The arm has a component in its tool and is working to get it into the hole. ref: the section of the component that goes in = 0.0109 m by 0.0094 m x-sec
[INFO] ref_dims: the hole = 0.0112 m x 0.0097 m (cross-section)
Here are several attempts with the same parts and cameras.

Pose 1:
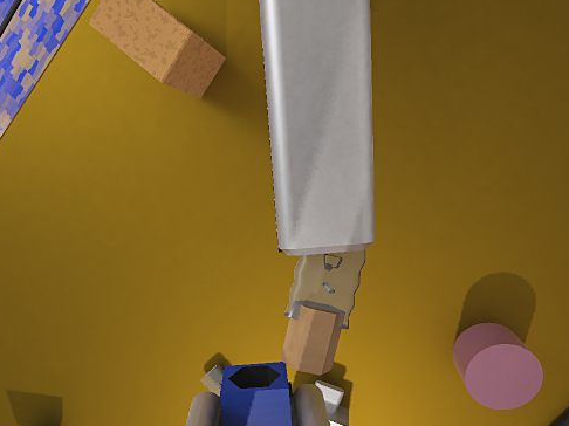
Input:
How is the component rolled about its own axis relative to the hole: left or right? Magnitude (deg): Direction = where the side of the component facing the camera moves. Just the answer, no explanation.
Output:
left, 1 degree
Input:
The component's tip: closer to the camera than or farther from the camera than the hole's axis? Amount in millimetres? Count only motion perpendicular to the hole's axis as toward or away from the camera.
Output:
closer, 0.1 mm
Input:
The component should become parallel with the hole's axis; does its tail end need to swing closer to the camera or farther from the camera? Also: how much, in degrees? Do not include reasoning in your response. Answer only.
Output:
closer, 8 degrees
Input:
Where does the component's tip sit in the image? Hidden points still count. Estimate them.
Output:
(305, 365)

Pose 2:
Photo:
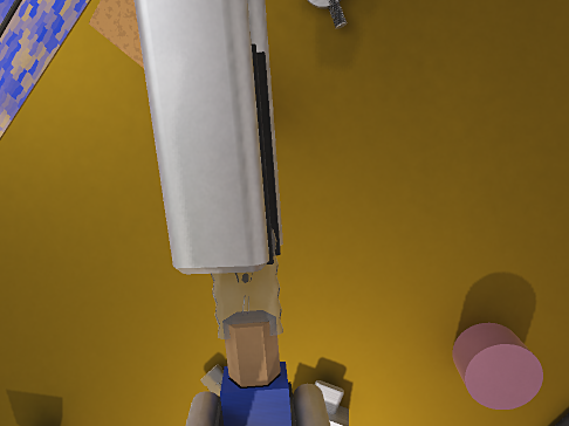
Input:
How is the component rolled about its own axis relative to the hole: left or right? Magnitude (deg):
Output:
0 degrees
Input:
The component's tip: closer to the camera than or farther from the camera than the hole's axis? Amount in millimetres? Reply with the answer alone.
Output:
farther, 0.1 mm
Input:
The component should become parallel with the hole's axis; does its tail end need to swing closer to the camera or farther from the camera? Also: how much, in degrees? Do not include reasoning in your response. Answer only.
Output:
0 degrees
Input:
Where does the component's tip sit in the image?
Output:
(254, 375)

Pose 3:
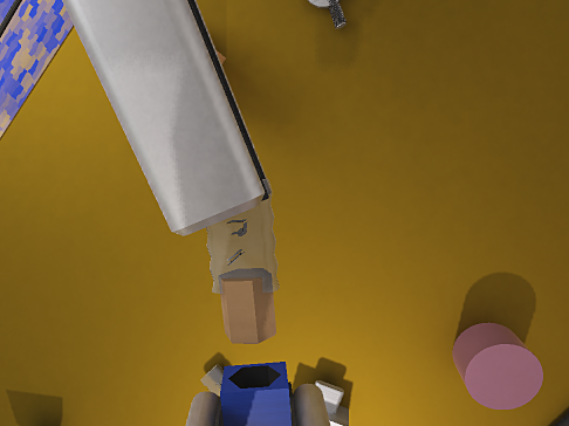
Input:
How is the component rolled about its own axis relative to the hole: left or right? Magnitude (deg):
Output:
left, 13 degrees
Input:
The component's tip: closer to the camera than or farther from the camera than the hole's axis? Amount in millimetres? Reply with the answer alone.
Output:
closer, 0.1 mm
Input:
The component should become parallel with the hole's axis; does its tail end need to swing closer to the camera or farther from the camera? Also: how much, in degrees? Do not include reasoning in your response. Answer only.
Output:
0 degrees
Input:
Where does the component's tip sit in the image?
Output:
(250, 334)

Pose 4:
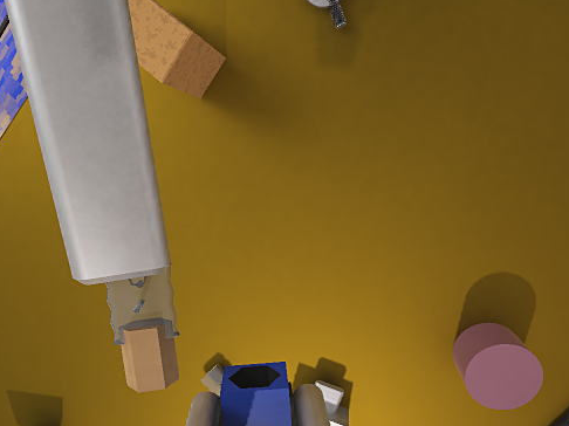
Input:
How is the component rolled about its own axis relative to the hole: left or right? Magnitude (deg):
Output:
right, 9 degrees
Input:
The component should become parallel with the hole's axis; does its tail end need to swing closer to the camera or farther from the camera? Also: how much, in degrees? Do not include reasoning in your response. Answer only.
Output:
closer, 6 degrees
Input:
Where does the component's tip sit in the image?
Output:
(153, 382)

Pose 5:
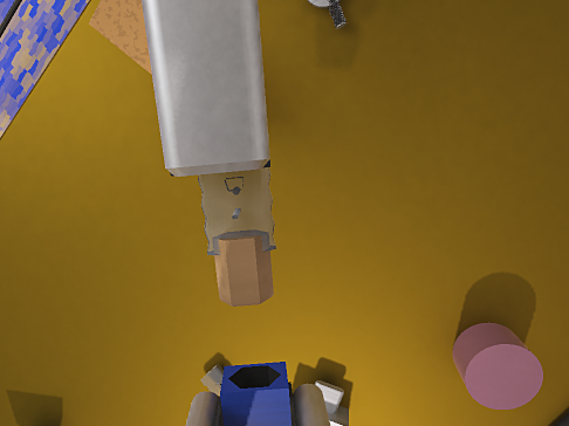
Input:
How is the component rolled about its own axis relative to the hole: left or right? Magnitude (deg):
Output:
0 degrees
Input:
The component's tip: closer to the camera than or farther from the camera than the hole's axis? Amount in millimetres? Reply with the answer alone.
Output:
0.0 mm
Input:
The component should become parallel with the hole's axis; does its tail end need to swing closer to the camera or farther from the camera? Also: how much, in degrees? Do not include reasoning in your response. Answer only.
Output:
0 degrees
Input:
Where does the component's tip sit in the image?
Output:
(246, 298)
